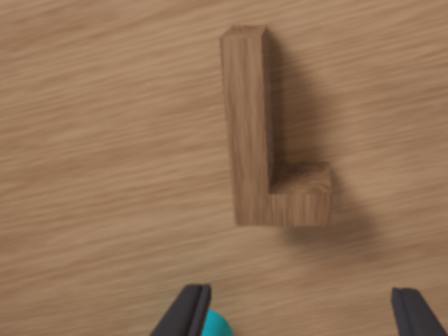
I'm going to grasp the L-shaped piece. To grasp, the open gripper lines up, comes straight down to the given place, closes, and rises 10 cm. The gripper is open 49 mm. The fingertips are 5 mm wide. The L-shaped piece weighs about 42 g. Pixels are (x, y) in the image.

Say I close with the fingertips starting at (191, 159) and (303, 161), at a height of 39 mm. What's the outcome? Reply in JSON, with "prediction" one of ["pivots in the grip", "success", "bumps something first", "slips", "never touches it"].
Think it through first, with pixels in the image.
Way in: clear.
Between the pads: nothing. They close 5 mm short of it.
Answer: {"prediction": "never touches it"}
